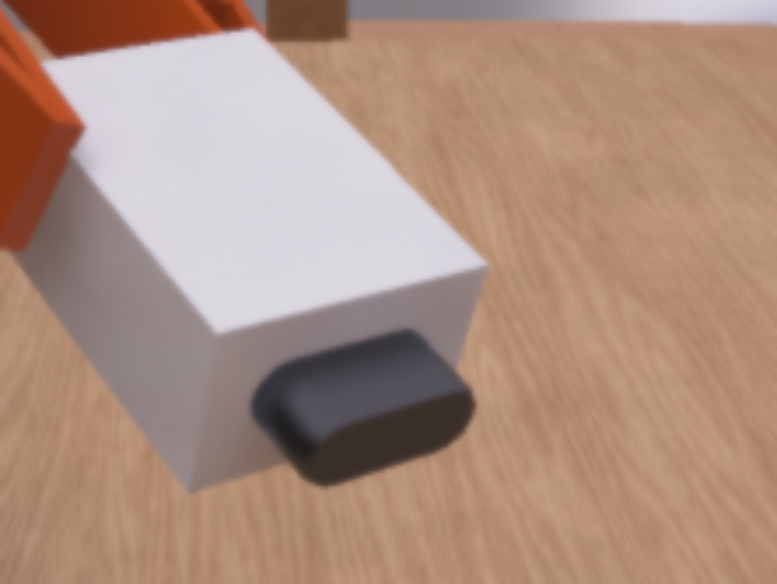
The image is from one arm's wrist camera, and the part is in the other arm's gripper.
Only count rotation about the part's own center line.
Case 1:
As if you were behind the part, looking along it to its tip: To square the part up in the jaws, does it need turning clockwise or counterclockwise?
counterclockwise
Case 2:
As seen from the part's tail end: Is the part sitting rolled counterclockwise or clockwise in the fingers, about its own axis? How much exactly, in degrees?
clockwise, 21°
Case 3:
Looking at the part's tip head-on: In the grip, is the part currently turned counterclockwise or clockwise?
counterclockwise
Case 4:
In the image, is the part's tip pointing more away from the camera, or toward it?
toward
